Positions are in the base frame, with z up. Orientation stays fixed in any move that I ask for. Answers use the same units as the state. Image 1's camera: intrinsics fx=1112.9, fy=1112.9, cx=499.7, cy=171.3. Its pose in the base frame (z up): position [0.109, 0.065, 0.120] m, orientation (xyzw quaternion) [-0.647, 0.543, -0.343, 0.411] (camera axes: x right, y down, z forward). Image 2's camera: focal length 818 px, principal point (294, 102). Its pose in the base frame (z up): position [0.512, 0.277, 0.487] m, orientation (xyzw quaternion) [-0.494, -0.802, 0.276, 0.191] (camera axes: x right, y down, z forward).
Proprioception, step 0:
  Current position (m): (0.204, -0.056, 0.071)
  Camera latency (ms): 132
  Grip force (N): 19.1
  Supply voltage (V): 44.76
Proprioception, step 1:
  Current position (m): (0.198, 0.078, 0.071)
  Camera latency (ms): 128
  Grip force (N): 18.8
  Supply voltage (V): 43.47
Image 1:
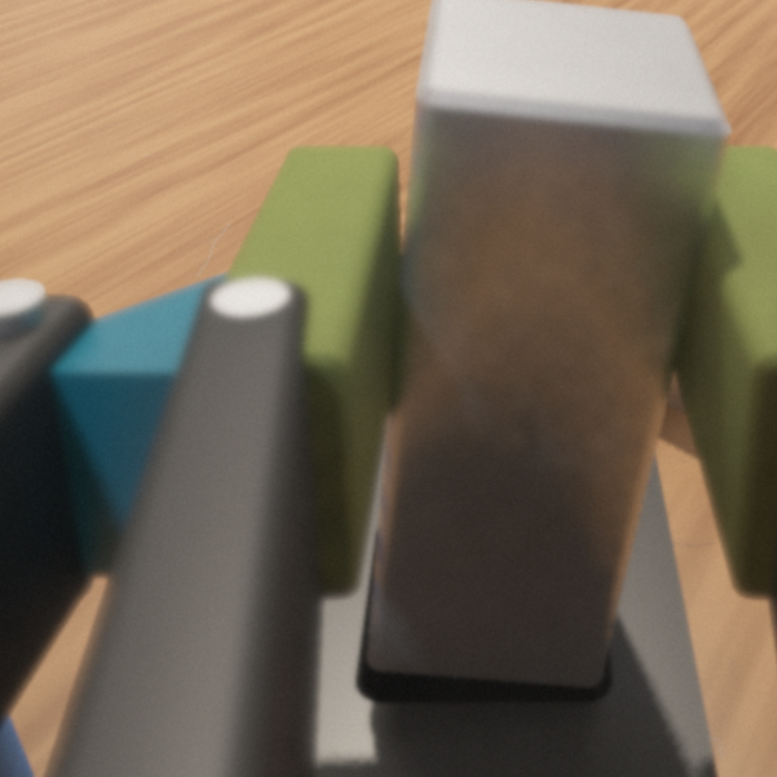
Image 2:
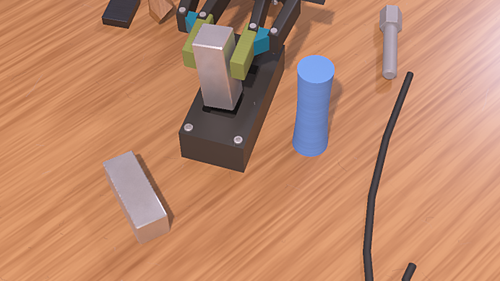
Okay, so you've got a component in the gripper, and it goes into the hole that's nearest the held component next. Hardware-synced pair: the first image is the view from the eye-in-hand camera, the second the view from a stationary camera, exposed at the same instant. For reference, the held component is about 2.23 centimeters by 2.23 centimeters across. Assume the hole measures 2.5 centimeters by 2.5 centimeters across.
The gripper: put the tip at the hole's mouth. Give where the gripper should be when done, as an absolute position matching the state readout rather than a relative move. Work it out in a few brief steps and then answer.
Now at (0.198, 0.078, 0.071)
Move by (0.001, 0.000, -0.003)
x: 0.198 + 0.001 = 0.199
y: 0.078 + 0.000 = 0.078
z: 0.071 - 0.003 = 0.068
=> (0.199, 0.078, 0.068)
